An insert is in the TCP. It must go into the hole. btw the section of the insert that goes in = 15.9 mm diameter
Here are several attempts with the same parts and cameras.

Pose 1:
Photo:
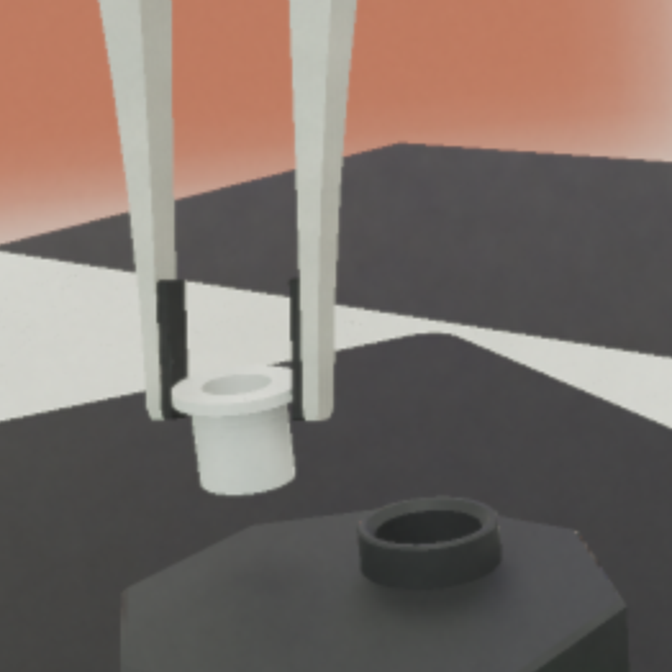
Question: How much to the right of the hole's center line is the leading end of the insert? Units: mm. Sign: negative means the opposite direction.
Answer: -28
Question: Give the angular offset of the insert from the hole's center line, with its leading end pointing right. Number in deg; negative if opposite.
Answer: 0
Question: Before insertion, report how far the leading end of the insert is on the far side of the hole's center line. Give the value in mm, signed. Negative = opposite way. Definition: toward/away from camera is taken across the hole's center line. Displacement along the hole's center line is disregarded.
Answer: +19
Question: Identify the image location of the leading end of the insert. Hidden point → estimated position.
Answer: (248, 478)

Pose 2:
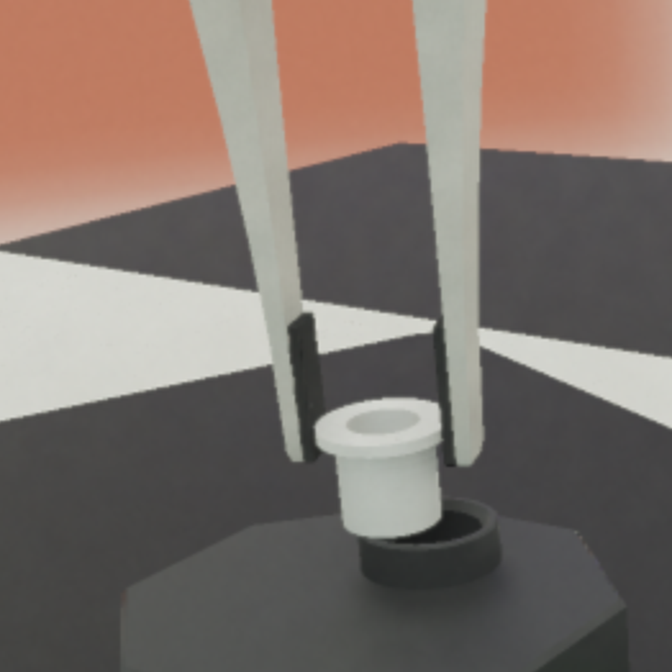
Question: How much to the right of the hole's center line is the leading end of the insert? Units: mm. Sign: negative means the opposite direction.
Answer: -6
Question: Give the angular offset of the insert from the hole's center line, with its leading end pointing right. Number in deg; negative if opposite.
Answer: 0
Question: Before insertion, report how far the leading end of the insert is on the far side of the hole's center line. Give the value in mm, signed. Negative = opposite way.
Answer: +2
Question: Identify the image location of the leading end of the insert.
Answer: (392, 517)

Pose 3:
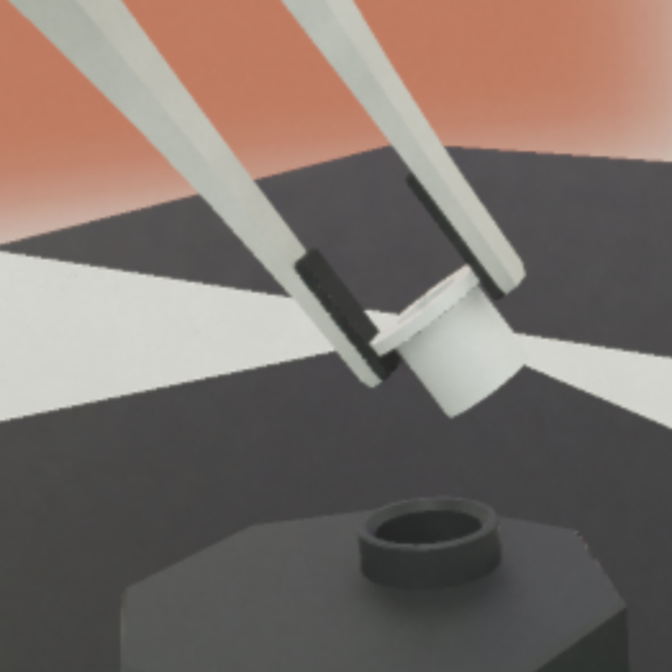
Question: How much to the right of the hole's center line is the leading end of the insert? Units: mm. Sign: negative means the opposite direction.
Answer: +11
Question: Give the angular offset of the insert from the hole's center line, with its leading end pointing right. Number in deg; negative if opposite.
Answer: +33
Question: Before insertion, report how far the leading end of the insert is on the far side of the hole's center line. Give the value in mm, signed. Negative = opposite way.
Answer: +3
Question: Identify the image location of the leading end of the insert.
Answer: (488, 385)

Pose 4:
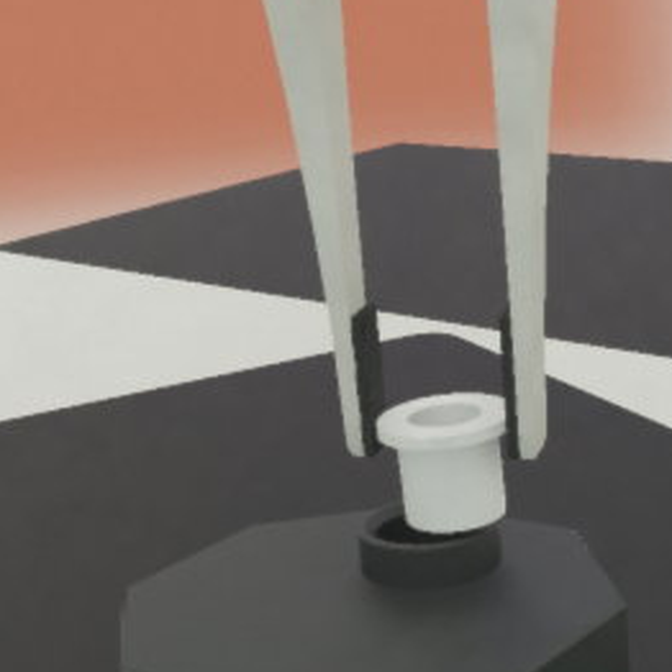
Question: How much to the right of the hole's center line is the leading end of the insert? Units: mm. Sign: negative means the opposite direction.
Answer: +5
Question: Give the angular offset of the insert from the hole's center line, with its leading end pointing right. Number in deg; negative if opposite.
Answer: +2
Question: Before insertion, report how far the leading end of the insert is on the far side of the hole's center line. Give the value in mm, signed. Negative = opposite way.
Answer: -1
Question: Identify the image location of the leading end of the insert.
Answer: (456, 513)
